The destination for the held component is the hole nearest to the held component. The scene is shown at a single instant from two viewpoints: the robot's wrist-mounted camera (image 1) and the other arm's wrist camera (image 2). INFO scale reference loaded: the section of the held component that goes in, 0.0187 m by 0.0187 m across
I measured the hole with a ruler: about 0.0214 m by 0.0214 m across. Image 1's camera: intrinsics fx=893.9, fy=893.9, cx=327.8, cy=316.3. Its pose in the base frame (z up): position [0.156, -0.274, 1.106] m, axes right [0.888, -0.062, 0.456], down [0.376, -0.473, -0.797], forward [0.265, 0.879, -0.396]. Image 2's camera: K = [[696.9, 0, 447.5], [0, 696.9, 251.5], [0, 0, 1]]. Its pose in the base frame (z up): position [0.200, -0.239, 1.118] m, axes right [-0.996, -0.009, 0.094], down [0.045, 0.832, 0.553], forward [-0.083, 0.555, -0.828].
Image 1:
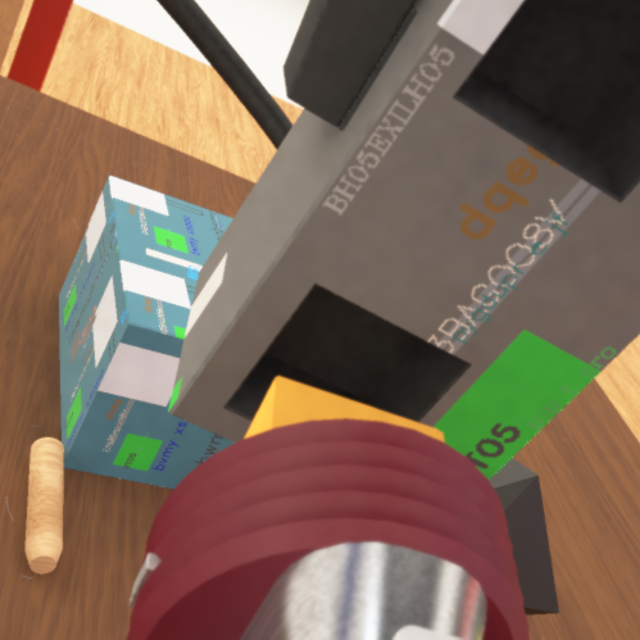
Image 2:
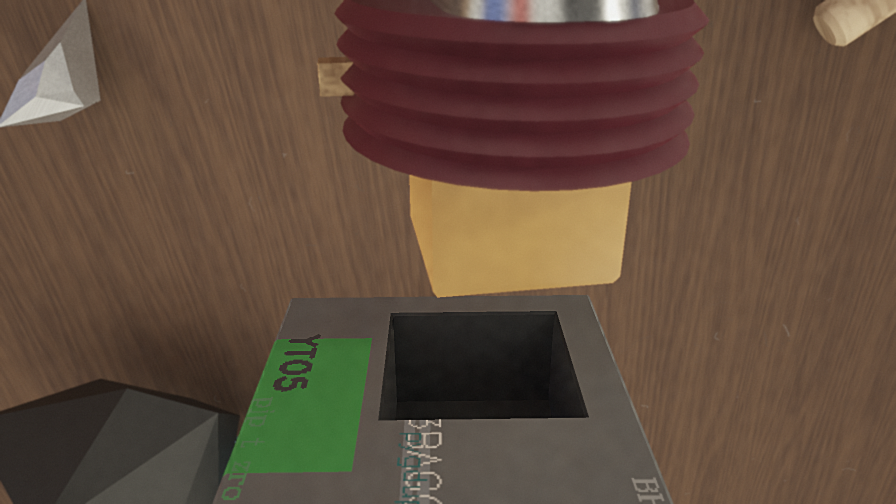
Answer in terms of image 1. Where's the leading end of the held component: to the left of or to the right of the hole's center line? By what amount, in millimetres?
Left, 2.3 mm
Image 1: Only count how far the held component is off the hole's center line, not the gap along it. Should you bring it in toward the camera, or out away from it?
Out away from it
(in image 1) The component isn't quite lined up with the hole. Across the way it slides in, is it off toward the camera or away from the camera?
toward
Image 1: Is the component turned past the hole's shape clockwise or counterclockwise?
counterclockwise
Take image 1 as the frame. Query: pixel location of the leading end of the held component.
(324, 460)
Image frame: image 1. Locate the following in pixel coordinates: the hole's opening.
(345, 386)
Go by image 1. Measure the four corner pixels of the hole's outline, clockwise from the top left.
(316, 286), (468, 365), (369, 472), (226, 407)
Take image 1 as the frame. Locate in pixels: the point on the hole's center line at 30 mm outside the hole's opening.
(348, 591)
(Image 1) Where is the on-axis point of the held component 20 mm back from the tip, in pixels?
(323, 617)
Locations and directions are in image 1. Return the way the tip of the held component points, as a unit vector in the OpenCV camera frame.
[0.00, -0.57, 0.82]
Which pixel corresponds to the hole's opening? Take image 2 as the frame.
(478, 359)
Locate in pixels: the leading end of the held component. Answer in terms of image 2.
(505, 251)
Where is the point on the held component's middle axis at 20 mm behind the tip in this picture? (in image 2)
(512, 66)
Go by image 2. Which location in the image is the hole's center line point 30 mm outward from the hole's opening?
(482, 108)
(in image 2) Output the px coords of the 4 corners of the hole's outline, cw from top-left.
(393, 314), (554, 312), (585, 415), (381, 418)
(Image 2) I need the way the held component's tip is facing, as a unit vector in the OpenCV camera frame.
[0.00, 0.90, 0.44]
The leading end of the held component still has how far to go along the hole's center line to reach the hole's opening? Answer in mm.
14.2 mm
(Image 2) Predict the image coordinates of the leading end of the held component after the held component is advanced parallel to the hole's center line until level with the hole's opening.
(501, 358)
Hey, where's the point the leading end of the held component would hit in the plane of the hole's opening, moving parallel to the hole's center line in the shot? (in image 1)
(325, 377)
